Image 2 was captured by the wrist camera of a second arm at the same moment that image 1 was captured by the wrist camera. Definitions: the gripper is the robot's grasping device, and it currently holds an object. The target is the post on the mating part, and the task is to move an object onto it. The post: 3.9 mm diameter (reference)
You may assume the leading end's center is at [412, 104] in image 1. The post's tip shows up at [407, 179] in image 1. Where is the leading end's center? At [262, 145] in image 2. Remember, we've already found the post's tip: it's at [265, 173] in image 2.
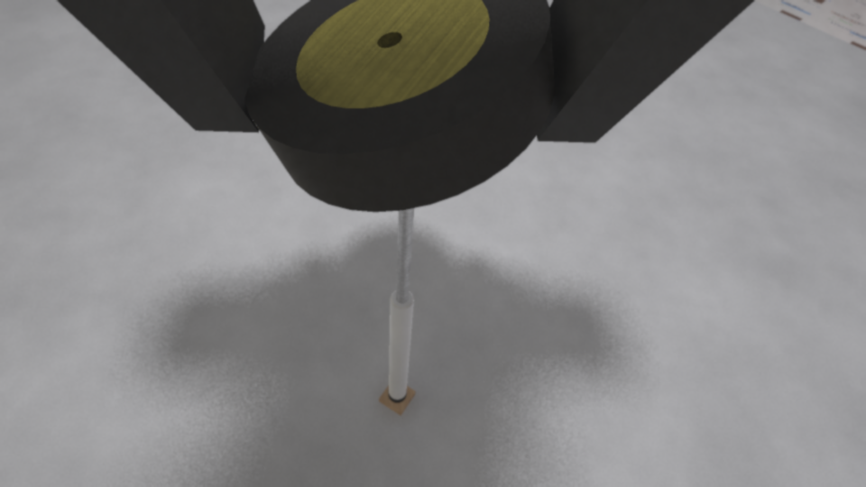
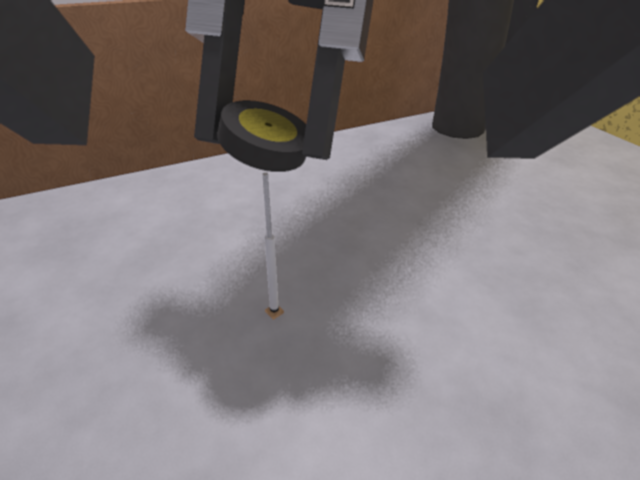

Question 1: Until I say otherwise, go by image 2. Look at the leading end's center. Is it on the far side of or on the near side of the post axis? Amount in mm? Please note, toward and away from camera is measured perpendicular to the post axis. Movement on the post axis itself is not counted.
Near side, 1 mm
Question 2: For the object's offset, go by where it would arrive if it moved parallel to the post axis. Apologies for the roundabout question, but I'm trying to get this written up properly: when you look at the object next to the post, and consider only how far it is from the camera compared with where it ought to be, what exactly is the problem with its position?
It's too close to the camera
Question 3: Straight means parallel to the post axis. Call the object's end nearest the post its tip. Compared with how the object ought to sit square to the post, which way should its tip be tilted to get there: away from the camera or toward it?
Toward it
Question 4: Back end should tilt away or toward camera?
away
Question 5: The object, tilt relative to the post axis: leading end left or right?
Left
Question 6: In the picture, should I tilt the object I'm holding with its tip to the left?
No
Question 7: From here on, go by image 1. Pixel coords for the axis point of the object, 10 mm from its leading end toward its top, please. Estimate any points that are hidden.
[397, 62]
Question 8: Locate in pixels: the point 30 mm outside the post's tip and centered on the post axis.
[413, 65]
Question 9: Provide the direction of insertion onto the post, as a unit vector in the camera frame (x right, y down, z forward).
[-0.07, 0.61, 0.79]
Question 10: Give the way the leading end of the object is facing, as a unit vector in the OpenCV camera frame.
[0.24, 0.57, 0.78]
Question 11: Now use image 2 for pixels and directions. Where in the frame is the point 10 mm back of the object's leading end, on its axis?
[266, 131]
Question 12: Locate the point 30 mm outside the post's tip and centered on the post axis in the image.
[262, 130]
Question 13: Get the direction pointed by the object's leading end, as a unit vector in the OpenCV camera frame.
[-0.32, 0.71, 0.63]
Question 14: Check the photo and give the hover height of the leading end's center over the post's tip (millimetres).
20 mm
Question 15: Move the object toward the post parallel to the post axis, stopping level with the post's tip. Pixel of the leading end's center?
[264, 174]
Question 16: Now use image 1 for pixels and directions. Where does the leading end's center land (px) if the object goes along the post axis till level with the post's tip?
[408, 177]
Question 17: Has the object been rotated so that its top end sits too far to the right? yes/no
no
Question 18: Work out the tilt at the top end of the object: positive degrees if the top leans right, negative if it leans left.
-18°
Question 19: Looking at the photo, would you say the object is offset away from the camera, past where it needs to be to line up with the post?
Yes
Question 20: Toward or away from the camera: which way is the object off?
Away from the camera
